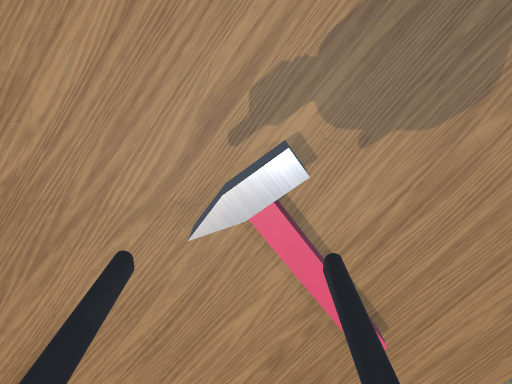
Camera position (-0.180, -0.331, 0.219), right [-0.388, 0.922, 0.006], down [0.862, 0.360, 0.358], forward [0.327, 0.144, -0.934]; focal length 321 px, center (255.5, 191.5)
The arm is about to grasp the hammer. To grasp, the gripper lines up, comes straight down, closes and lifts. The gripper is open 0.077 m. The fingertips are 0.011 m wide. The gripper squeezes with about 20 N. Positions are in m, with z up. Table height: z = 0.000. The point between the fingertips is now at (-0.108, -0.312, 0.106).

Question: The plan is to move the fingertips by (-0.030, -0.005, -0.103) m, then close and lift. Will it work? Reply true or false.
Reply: false

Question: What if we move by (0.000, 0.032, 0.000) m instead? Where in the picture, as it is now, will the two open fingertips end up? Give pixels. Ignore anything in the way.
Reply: (208, 285) and (388, 287)

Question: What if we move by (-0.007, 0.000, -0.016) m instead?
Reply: (151, 228) and (322, 230)
